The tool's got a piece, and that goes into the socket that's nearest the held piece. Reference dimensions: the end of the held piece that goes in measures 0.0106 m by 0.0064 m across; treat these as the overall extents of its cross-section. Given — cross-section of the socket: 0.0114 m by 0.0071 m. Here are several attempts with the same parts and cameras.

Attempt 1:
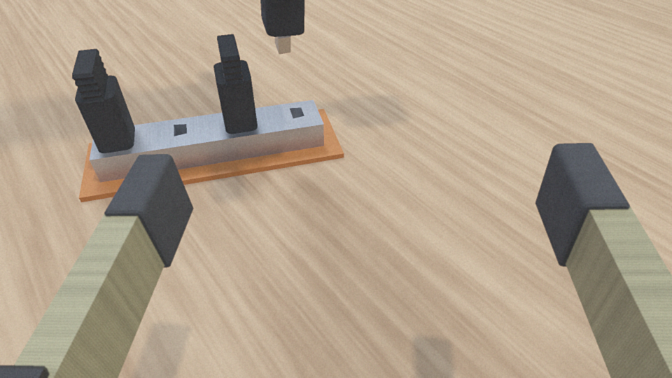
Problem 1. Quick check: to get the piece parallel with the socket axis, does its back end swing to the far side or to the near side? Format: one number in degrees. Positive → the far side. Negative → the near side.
+3

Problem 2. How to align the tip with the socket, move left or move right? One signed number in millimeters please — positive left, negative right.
-5

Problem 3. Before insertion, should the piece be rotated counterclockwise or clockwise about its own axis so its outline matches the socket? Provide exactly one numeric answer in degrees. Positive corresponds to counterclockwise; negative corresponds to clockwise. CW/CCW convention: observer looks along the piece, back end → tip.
0

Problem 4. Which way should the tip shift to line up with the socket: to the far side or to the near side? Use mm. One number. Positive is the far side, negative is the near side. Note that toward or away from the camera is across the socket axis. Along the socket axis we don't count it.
+10

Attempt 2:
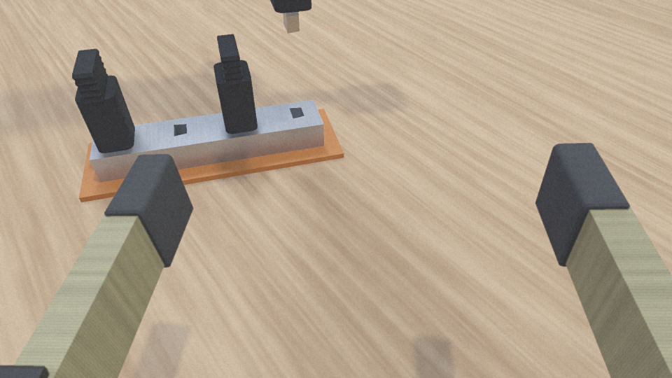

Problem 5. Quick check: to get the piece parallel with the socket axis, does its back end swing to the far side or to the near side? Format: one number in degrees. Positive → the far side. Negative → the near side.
-1

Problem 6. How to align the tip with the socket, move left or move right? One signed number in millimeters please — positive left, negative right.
0

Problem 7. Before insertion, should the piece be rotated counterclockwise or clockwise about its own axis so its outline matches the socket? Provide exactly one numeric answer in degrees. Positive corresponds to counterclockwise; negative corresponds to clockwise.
0

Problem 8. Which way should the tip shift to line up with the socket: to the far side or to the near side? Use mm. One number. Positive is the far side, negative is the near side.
0

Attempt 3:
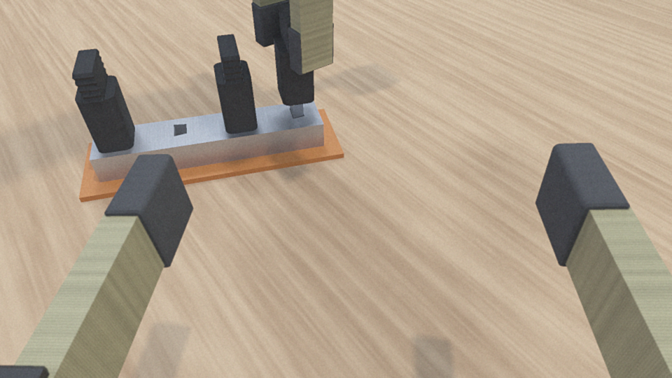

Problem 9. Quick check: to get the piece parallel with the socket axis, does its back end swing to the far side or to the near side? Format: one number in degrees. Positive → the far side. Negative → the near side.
0

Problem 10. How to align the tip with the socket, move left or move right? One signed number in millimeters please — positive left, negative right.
0

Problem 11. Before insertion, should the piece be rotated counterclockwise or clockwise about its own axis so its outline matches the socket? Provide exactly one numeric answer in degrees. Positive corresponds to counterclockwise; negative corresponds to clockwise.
0

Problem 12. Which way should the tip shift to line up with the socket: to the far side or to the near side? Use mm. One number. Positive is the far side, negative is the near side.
0

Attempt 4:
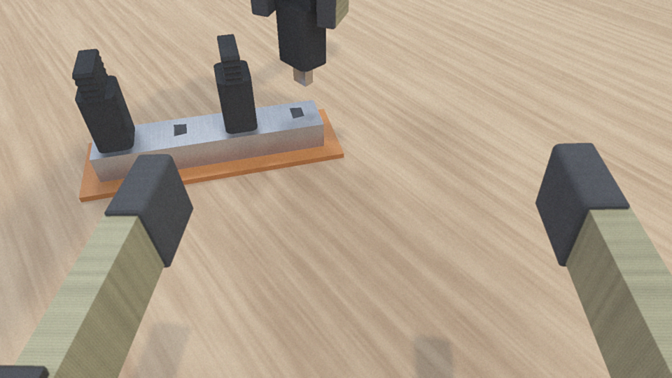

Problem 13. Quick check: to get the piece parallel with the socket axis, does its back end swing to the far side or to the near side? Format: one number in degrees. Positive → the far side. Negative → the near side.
-2

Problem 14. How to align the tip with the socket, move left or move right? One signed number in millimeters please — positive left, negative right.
+5

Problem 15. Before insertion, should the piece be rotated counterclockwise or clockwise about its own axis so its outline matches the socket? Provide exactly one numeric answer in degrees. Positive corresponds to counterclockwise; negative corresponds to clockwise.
-28

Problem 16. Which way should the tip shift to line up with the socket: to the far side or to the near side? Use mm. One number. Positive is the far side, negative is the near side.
-1

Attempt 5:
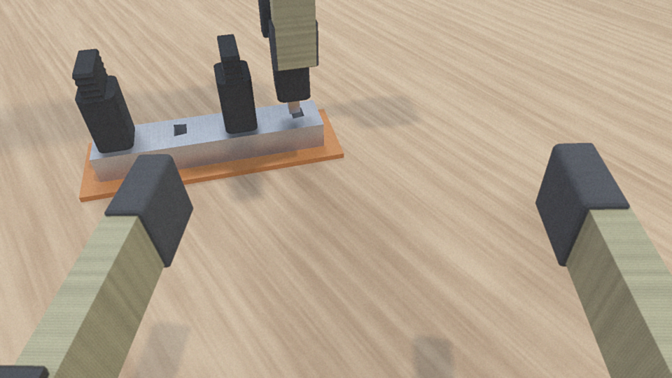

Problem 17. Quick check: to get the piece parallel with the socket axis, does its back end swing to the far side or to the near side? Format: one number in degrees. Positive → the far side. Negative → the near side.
+3

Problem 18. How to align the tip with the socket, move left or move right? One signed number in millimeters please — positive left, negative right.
-2

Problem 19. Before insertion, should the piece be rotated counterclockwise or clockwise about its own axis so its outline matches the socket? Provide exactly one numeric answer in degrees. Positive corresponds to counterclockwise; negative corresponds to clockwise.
+4

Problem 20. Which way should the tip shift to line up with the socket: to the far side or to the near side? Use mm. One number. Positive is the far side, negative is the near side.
+6

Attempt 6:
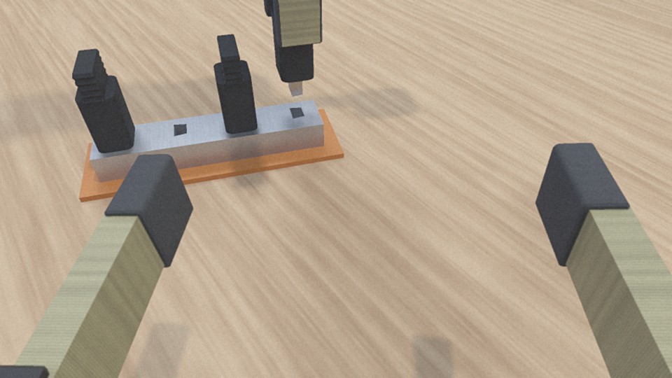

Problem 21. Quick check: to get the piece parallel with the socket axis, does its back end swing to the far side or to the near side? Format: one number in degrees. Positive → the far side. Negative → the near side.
0

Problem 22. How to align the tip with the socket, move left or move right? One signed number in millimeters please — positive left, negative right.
0

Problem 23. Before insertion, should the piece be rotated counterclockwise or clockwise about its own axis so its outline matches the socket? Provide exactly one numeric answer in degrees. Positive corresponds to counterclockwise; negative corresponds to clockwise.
0

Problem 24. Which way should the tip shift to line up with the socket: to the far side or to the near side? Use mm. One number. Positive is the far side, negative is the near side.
0

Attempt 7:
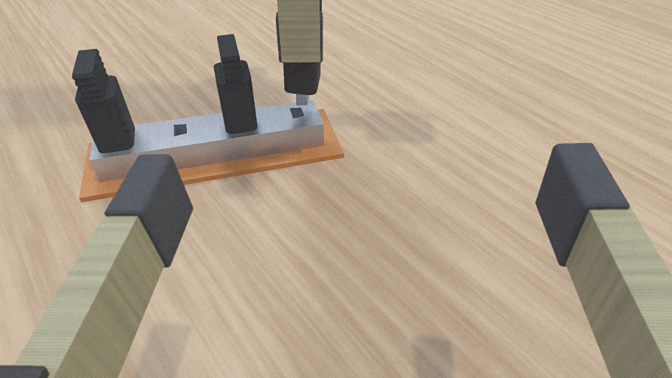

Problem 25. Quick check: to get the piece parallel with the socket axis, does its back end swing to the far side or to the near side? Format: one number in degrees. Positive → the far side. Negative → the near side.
+5

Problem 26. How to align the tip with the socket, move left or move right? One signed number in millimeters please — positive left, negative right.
+4

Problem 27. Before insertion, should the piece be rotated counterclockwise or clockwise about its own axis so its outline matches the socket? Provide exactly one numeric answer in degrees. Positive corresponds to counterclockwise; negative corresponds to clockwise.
+21

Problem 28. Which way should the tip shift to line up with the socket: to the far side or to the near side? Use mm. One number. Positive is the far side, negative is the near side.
-1

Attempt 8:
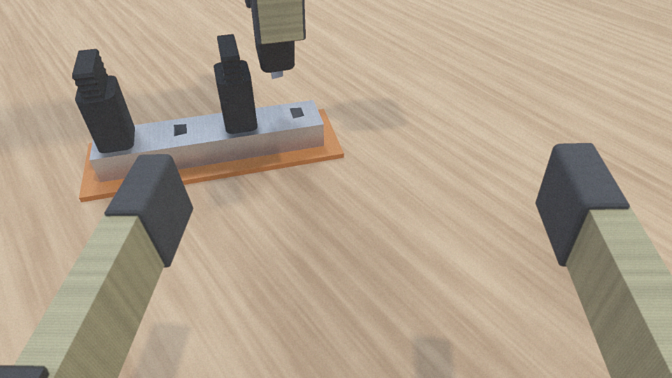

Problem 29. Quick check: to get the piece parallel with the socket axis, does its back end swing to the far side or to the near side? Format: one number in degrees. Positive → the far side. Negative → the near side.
+19

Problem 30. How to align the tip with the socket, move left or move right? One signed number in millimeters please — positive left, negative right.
-10

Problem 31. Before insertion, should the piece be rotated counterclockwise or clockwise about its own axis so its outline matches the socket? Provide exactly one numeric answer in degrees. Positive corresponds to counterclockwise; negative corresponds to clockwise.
0

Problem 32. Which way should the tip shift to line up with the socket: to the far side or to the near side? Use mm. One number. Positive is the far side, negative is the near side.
-3
